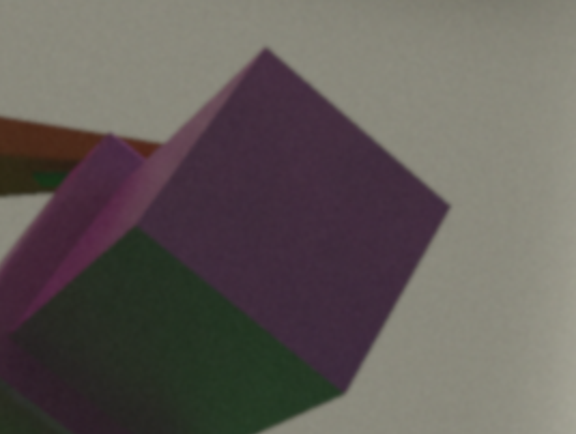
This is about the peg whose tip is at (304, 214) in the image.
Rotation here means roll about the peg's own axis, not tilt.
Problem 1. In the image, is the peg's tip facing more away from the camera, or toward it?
Toward

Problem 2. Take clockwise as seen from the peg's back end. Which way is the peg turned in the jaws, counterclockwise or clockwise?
Counterclockwise
